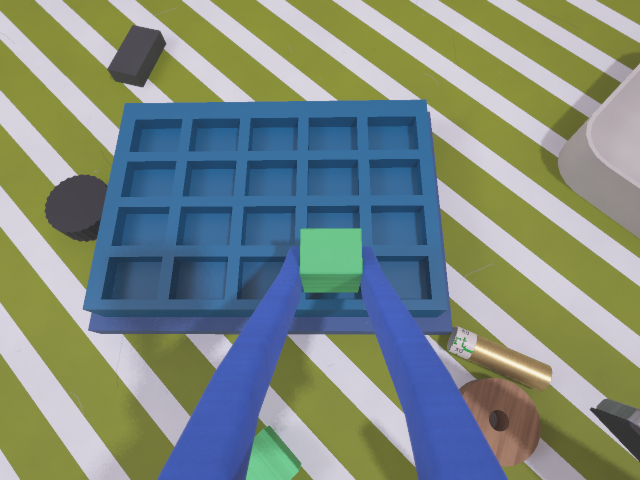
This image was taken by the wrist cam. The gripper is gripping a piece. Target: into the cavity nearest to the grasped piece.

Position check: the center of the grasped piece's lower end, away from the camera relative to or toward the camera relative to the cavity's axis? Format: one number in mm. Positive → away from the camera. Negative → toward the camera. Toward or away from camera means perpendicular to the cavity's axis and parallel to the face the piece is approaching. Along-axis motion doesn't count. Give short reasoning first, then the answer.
Lower end at (331, 272), cavity at (333, 277)
Gap along the axis ≈ 10.9 mm
Pushed straight in, it lands at (331, 278)
Its miss has a component of 1.4 px toward the camera
Scale that way ≈ 1.94 px/mm
Offset = 1.4 / 1.94 = 0.7 mm
So: -0.7

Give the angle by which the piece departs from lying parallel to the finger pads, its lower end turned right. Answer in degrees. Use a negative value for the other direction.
0
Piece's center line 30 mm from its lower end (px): (331, 252)
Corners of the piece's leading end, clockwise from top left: (306, 254), (356, 254), (356, 291), (305, 291)
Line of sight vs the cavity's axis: 15 degrees
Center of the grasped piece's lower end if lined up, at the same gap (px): (333, 271)
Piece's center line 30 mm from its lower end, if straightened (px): (331, 252)
